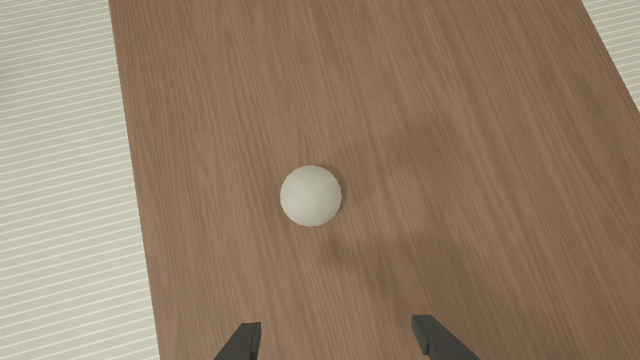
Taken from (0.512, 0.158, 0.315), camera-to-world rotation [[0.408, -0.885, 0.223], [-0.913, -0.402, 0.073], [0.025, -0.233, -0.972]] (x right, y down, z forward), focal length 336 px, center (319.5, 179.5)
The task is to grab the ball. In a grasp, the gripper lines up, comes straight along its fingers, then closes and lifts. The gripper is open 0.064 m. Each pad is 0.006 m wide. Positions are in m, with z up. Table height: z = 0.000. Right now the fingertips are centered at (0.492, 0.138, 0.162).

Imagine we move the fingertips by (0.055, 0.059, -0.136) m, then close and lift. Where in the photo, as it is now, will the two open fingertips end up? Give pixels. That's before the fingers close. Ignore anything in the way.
(250, 204) and (324, 202)

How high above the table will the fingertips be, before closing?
0.026 m

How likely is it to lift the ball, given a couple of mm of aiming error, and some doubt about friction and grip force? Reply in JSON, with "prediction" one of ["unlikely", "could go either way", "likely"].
{"prediction": "unlikely"}

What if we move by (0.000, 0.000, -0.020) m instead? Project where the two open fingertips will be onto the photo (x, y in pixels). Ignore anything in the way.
(267, 319) and (399, 313)
